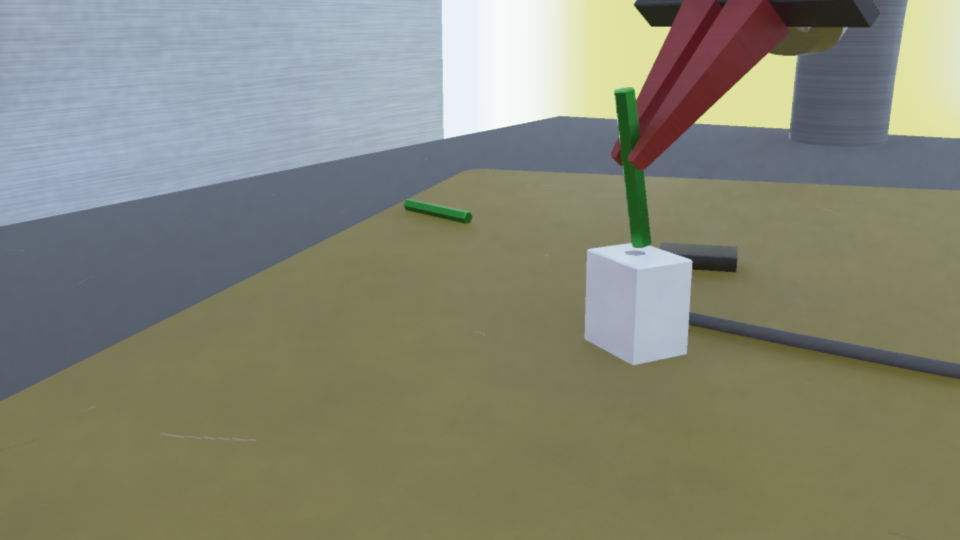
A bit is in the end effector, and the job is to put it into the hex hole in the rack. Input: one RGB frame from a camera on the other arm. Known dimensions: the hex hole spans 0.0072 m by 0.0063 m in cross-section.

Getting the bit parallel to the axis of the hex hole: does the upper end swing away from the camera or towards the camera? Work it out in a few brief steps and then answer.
Lower end at (641, 245)
30 mm back along its center line: (631, 153)
If it were straight, that would be at (645, 150)
The difference has a component of 1.4 px towards the camera
At about 0.46 px/mm, that's 1.4 / 0.46 = 3.0 mm
Its upper end leans asin(3.0 / 30) = 6° that way, so its lower end points away from the camera
So: away
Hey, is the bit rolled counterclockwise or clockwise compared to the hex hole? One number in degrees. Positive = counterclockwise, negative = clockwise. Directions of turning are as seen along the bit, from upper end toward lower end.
0
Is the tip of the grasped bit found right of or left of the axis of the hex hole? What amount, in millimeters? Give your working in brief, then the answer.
Lower end at (641, 245), hex hole at (635, 252)
Gap along the axis ≈ 2.3 mm
Pushed straight in, it lands at (641, 251)
Its miss has a component of 6.2 px right
Scale that way ≈ 3.2 px/mm
Offset = 6.2 / 3.2 = 1.9 mm
So: right, 1.9 mm
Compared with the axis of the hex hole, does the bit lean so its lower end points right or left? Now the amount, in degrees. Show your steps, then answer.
Lower end at (641, 245)
30 mm back along its center line: (631, 153)
If it were straight, that would be at (645, 150)
The difference has a component of 14.4 px left
At about 3.31 px/mm, that's 14.4 / 3.31 = 4.4 mm
Its upper end leans asin(4.4 / 30) = 8° that way, so its lower end points right
So: right, 8°
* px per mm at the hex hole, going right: 3.2
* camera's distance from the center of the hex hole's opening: 29.1 cm
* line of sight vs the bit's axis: 70°
